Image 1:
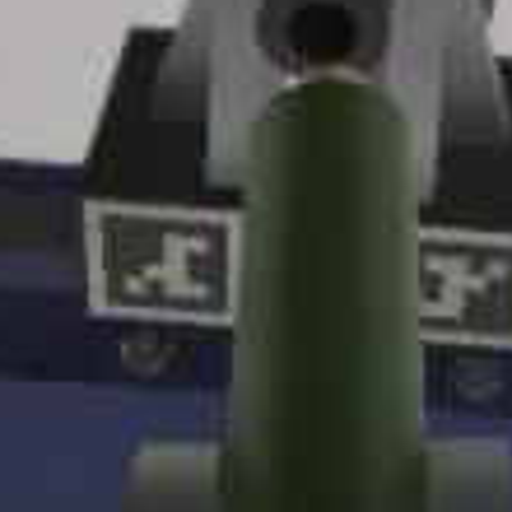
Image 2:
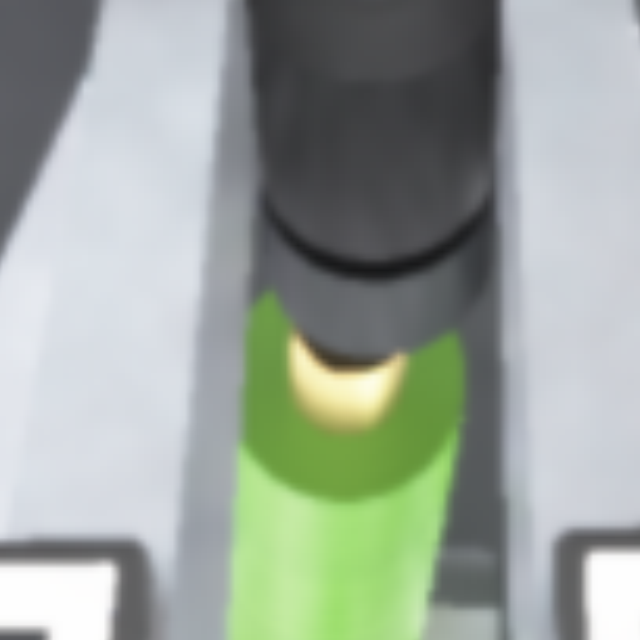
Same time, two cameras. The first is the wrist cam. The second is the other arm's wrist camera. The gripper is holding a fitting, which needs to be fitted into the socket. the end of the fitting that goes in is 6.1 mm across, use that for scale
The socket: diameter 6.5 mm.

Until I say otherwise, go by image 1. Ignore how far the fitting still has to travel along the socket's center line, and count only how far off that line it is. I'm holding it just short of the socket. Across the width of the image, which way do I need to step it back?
To the left.
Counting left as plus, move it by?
1.4 mm
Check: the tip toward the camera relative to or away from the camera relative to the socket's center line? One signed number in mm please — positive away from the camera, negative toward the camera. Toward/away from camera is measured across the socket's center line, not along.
-0.2
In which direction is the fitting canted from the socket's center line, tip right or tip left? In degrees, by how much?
4 degrees left
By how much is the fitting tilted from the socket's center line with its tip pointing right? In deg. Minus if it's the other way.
-4
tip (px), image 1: (332, 91)
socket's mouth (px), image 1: (322, 32)
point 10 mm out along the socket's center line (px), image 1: (310, 114)
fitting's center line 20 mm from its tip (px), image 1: (329, 285)
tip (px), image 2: (352, 320)
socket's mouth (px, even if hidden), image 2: (379, 245)
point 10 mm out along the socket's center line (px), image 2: (381, 349)
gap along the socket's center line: 7.3 mm
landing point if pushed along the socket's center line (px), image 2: (350, 243)
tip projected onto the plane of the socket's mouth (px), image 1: (339, 32)
